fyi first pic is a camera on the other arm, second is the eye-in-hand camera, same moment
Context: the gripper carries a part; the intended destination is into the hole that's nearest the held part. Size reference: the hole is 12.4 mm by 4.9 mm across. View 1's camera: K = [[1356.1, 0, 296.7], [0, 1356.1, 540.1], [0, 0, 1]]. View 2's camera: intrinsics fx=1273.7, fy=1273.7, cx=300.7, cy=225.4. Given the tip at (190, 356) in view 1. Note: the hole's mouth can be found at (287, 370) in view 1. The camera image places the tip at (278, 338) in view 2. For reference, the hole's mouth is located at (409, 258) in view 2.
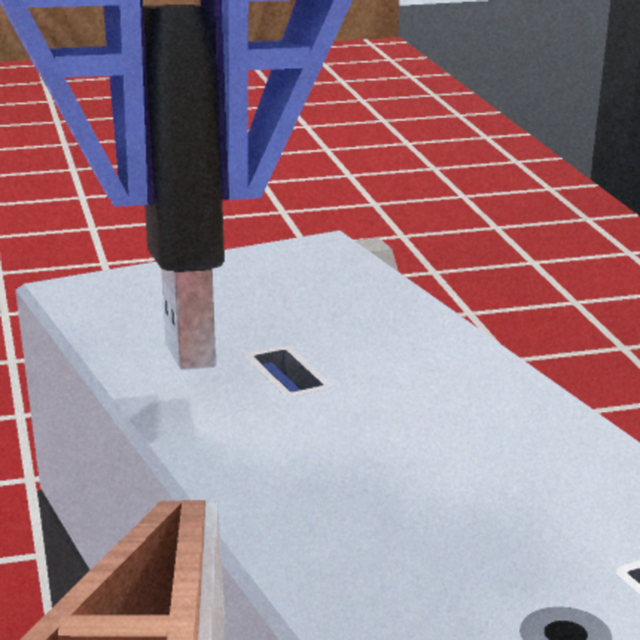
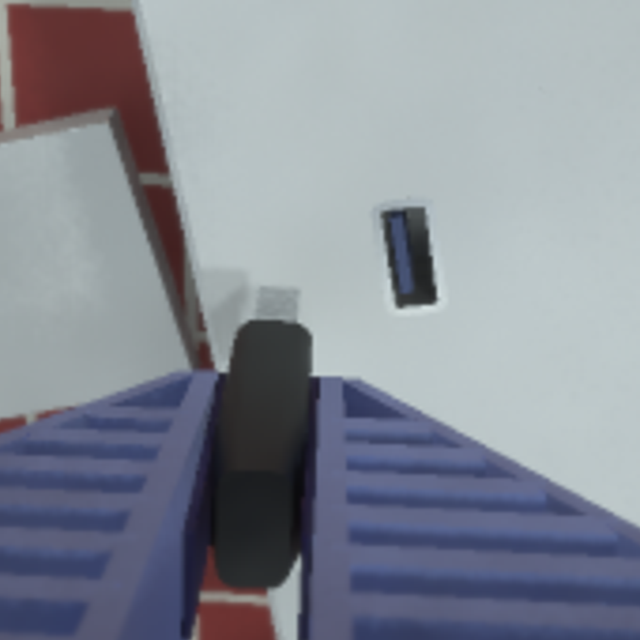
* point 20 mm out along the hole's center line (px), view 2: (412, 354)
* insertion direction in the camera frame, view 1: [0.01, 0.84, 0.54]
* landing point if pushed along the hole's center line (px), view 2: (282, 306)
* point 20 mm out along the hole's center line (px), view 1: (286, 224)
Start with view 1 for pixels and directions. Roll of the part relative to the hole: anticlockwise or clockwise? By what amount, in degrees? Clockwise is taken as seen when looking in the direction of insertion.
clockwise, 11°
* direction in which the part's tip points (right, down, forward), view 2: [0.03, -0.29, 0.96]
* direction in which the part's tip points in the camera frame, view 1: [0.02, 0.92, 0.40]
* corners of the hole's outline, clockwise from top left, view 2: (380, 210), (425, 205), (438, 303), (395, 308)
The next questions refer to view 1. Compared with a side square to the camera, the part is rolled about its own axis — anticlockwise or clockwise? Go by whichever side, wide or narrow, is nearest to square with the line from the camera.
anticlockwise
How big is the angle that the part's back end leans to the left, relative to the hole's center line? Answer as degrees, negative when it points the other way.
0
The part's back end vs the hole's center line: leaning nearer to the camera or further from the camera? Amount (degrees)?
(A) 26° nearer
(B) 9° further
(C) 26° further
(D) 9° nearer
B
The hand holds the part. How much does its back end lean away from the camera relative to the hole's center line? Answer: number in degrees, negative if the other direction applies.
9
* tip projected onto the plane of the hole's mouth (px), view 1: (193, 406)
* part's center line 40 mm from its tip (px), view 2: (253, 529)
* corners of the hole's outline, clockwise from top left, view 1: (252, 355), (285, 349), (325, 385), (290, 393)
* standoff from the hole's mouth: 6.9 mm
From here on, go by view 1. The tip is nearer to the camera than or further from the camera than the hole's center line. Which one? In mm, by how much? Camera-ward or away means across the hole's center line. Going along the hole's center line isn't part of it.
nearer, 9.7 mm
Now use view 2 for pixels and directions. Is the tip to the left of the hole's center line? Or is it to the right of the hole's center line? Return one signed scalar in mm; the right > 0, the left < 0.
-13.9
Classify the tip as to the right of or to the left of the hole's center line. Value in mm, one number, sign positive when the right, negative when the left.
-13.9
